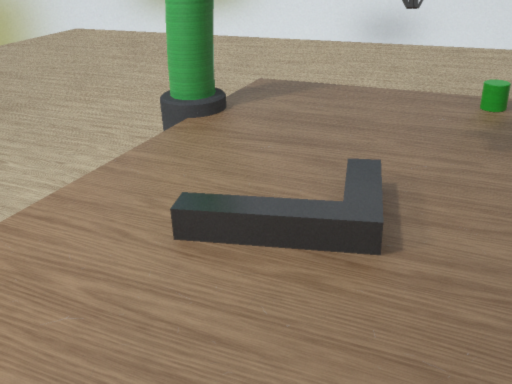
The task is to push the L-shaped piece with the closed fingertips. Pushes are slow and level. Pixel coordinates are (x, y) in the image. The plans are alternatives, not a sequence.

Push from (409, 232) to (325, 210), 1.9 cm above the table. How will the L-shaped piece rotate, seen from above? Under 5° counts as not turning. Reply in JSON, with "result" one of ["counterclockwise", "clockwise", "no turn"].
{"result": "no turn"}

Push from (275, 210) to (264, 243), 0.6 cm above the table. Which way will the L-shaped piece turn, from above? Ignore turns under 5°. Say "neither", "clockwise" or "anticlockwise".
anticlockwise

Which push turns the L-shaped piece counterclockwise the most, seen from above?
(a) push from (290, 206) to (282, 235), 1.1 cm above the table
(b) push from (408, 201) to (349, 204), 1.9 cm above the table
(a)

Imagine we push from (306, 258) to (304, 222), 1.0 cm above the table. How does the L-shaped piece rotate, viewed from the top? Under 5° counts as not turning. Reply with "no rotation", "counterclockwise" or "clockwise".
no rotation

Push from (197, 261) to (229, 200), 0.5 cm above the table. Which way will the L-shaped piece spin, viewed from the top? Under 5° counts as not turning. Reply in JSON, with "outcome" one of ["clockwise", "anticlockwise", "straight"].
{"outcome": "clockwise"}

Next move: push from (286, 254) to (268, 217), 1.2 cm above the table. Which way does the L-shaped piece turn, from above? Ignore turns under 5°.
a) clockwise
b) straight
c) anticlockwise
a

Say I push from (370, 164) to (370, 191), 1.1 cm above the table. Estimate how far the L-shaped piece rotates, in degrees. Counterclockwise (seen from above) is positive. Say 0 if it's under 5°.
-9
